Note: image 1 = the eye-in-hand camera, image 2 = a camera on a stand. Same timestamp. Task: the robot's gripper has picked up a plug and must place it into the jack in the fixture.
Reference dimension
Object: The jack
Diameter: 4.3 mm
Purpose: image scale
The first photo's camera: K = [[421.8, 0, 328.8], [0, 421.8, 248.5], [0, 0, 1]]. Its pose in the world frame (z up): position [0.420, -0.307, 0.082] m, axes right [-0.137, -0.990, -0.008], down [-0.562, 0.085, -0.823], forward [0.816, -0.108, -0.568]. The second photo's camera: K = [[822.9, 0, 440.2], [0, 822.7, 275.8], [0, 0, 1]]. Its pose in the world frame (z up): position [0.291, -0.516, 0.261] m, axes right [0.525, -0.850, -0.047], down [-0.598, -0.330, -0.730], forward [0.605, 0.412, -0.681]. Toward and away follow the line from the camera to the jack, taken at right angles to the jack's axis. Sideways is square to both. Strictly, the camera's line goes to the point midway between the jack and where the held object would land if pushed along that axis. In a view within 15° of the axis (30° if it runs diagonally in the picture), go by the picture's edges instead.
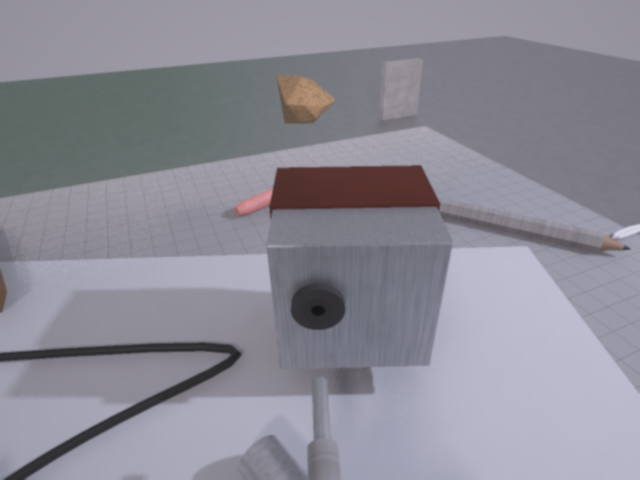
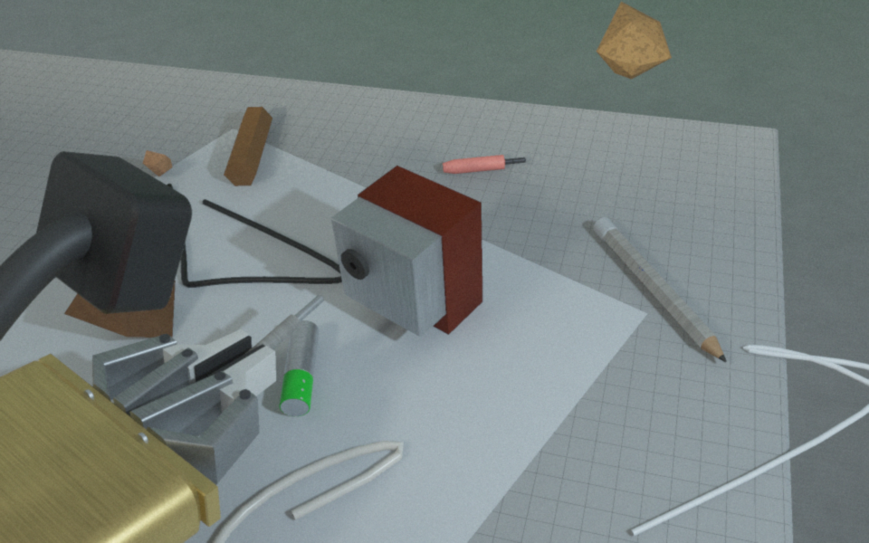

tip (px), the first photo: (319, 380)
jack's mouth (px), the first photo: (318, 310)
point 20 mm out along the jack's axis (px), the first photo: (317, 364)
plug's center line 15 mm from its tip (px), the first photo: (322, 434)
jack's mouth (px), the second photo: (352, 265)
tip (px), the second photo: (321, 297)
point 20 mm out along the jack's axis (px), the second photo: (323, 289)
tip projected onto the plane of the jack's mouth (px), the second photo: (354, 270)
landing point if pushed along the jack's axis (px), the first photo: (319, 318)
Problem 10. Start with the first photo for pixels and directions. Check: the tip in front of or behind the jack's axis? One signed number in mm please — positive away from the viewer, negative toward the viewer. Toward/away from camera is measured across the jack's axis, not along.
3.1
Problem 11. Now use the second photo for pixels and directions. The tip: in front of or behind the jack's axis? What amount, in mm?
2.2 mm behind
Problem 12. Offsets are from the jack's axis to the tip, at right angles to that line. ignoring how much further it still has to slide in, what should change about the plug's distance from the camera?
make it closer
